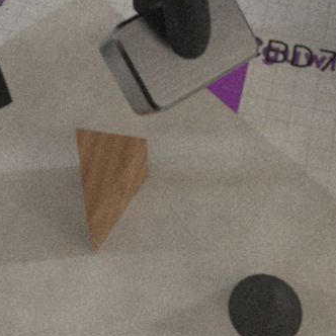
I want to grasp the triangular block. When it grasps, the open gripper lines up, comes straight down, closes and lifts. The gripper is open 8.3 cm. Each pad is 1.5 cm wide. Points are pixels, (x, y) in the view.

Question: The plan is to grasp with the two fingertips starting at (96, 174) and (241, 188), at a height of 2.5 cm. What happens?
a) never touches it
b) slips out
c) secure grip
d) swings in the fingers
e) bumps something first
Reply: e
